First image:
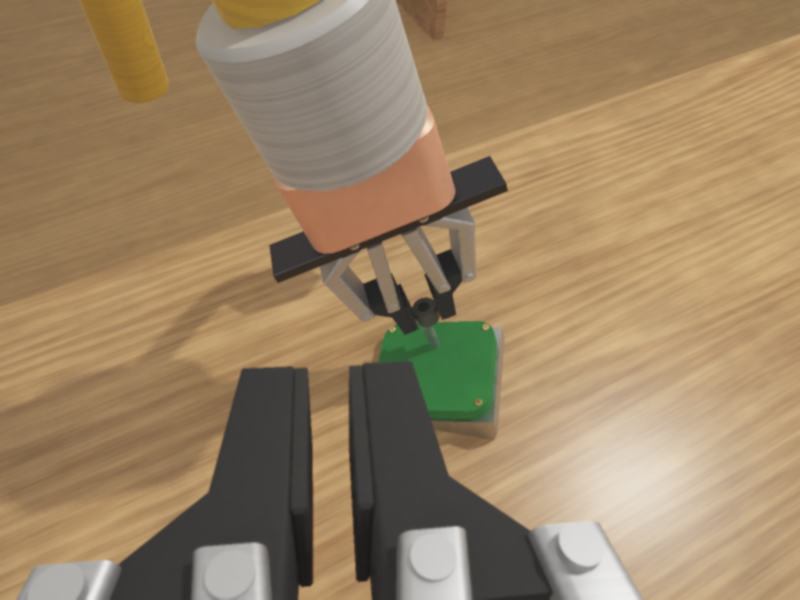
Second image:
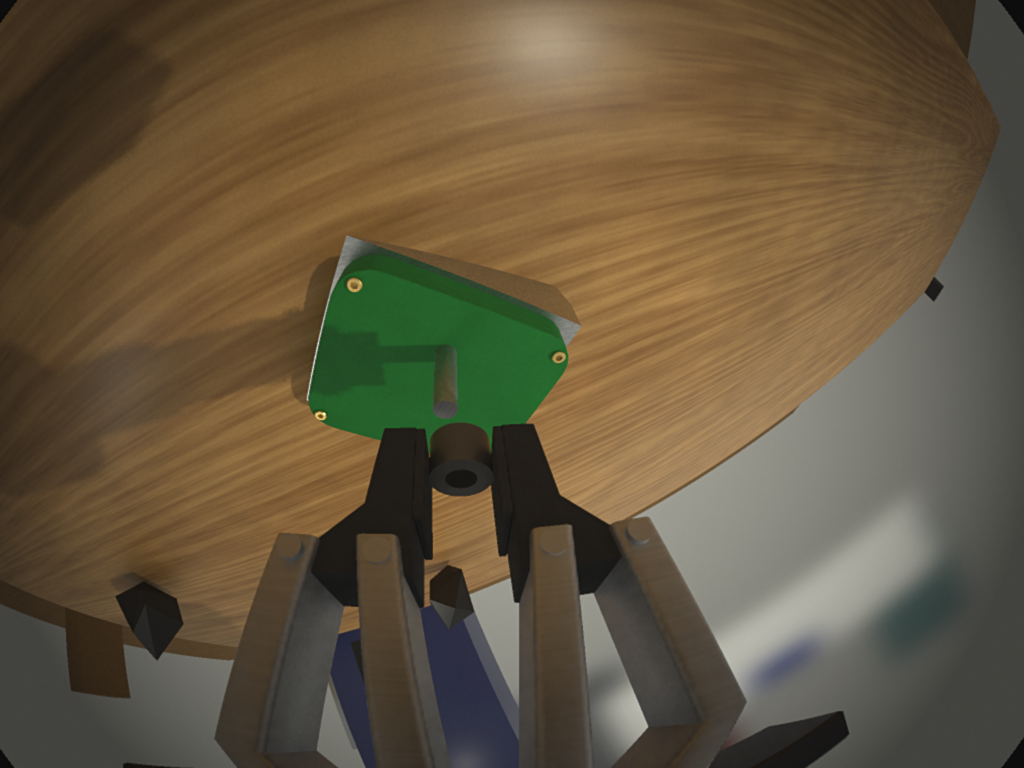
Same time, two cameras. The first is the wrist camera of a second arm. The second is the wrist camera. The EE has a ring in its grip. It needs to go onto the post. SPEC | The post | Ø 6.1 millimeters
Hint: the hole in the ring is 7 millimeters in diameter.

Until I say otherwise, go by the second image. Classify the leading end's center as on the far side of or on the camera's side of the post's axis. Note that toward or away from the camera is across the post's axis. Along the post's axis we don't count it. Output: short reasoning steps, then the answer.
The second image: leading end at [459, 441], post at [445, 409]
The first image: leading end at [428, 317], post at [425, 324]
Let g be the gap along the axis, d the offset away from the second image's camera, and s the offset to the right in the second image
s ≈ 3.3 mm
In the second image it looks 7.4 mm out along the axis: 0.71 g + 0.71 d - 0.02 s = 7.4
In the first image it looks 2.9 mm out along the axis: 0.61 g - 0.79 d - 0.08 s = 2.9
Solving: g = 8.2 mm, d = 2.3 mm
Final answer: far side

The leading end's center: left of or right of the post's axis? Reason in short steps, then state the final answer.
Leading end at [459, 441], post at [445, 409]
Gap along the axis ≈ 8.2 mm
Pushed straight on, it lands at [458, 416]
Its miss has a component of 13.3 px right
Scale that way ≈ 4.09 px/mm
Offset = 13.3 / 4.09 = 3.3 mm
Final answer: right

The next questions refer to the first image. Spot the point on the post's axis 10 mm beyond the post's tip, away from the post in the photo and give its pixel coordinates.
[421, 314]

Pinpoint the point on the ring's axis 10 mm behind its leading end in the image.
[423, 307]

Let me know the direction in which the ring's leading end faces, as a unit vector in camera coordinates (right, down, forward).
[0.29, 0.59, 0.75]

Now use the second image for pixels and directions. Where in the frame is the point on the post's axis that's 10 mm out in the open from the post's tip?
[445, 441]

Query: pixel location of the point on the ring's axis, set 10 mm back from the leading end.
[461, 477]

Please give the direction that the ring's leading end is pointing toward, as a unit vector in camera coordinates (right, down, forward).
[-0.12, -0.66, 0.74]

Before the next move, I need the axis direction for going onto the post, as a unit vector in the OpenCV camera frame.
[-0.11, -0.66, 0.74]

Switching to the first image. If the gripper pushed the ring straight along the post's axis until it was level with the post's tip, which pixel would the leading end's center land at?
[431, 325]
